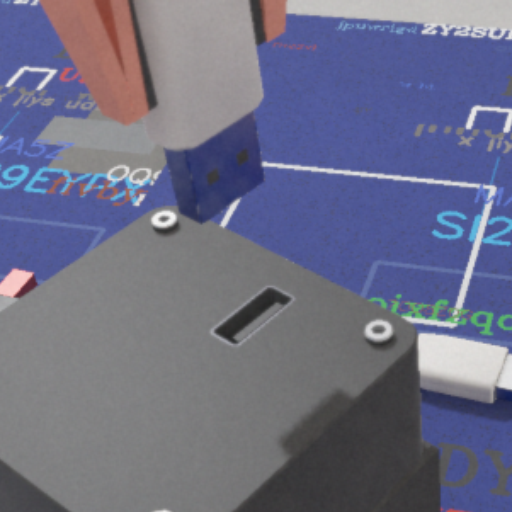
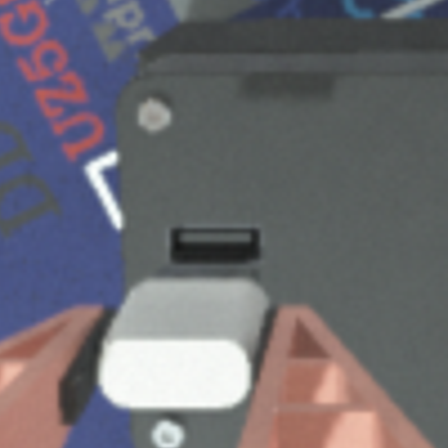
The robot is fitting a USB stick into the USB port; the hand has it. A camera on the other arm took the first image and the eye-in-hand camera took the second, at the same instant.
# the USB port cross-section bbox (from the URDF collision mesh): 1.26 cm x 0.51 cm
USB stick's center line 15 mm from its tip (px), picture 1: (202, 96)
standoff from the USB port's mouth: 22.2 mm
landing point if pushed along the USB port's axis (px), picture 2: (224, 244)
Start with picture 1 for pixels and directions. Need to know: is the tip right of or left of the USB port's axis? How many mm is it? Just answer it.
0.9 mm left
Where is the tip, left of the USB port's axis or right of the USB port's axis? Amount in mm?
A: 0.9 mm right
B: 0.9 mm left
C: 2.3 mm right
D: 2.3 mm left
B
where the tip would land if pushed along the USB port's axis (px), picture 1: (248, 320)
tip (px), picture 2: (208, 284)
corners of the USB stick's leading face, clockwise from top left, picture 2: (159, 267), (257, 267), (257, 302), (160, 302)
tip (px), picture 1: (223, 197)
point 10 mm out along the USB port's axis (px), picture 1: (242, 263)
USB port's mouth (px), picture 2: (215, 245)
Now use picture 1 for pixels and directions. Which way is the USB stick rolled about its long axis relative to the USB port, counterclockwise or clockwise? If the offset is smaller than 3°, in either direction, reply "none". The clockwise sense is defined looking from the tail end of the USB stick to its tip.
none
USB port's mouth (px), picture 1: (253, 315)
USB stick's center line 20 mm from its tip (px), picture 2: (191, 330)
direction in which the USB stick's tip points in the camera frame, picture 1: [0.05, 0.67, 0.74]
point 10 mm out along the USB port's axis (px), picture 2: (208, 262)
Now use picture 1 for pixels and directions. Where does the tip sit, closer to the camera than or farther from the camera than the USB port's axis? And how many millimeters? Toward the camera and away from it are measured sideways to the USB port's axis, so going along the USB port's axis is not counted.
1.0 mm closer
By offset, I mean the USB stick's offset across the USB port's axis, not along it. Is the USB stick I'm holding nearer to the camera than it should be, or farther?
It's nearer than it should be.
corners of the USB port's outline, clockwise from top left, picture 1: (211, 332), (269, 286), (293, 299), (235, 346)
